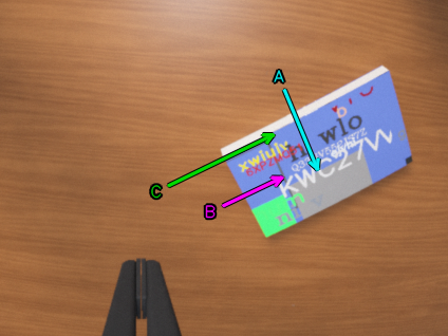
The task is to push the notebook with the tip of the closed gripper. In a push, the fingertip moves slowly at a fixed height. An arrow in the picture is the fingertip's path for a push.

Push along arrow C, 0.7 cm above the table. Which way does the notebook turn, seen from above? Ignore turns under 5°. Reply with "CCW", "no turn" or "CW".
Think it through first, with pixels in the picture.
The push goes from [168, 185] to [272, 135].
In the picture, it goes mostly right.
The center of mass is at [324, 156].
The push's line passes above the center of mass.
Pushing right, above the center of mass, turns it clockwise.
Answer: CW
